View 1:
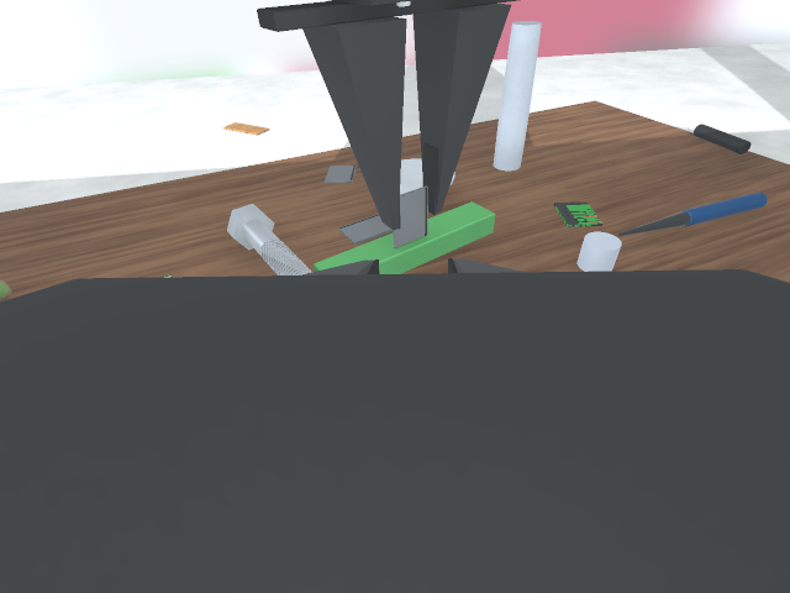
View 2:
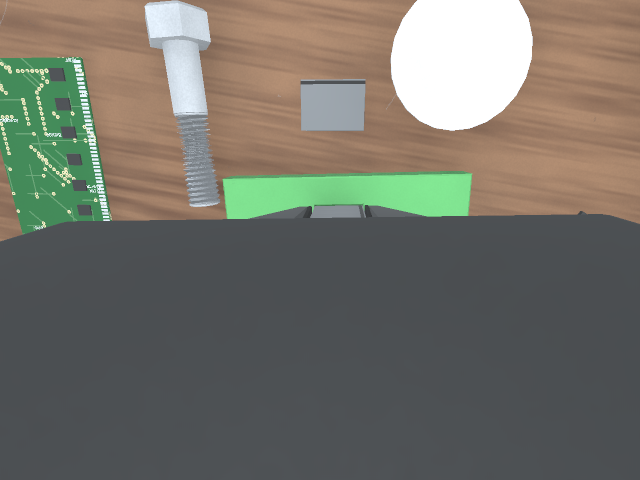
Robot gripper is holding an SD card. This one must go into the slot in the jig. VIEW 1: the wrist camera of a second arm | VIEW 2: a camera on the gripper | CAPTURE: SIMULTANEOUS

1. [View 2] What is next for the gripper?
It's lined up and straight, so slide it straight in.
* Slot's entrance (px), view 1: [410, 240]
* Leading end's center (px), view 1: [411, 240]
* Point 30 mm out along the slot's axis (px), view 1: [410, 195]
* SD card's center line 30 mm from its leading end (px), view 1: [410, 195]
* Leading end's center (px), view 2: [338, 207]
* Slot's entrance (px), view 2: [338, 207]
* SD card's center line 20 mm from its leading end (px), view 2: [338, 216]
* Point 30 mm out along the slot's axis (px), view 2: [337, 221]
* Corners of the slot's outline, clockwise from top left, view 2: [314, 205], [363, 204], [363, 209], [314, 210]
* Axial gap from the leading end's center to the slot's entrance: 0 mm
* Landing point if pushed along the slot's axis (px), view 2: [338, 207]
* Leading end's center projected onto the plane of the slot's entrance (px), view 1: [411, 241]
